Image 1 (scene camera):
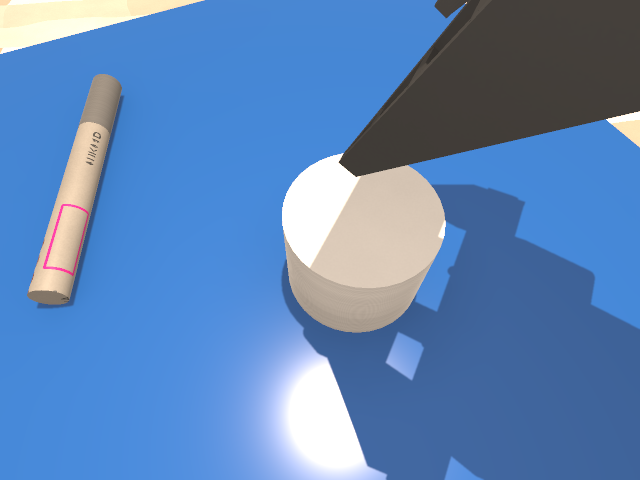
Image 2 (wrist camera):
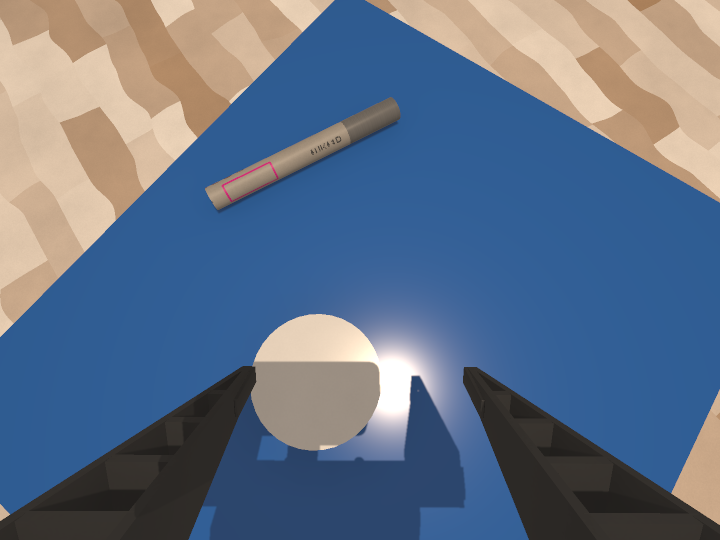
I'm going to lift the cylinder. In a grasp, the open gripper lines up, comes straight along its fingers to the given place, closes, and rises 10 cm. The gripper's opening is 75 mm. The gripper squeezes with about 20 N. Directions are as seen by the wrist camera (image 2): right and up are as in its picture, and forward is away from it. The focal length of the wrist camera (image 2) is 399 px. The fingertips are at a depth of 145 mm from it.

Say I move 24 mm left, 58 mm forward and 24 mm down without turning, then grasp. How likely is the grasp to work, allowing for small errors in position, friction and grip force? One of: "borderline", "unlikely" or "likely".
likely

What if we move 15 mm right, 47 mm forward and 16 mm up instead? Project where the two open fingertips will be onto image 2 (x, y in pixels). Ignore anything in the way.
(313, 314) and (469, 315)

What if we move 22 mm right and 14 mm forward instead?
(320, 364) and (508, 365)

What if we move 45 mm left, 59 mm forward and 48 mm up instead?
(198, 250) and (345, 251)
